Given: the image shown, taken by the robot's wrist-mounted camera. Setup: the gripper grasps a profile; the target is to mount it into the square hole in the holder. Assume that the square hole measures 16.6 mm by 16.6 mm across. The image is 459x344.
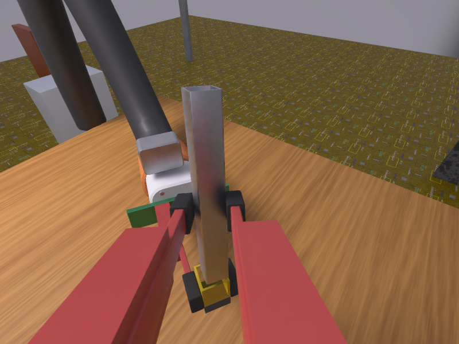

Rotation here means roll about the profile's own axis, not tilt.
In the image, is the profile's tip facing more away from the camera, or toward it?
Away
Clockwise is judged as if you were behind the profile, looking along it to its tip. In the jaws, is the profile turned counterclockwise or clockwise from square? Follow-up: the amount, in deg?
Counterclockwise, 19°
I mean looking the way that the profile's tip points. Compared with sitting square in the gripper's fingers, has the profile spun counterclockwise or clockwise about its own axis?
Counterclockwise
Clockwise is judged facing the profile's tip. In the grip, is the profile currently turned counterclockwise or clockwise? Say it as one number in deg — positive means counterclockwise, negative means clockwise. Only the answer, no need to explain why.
-19
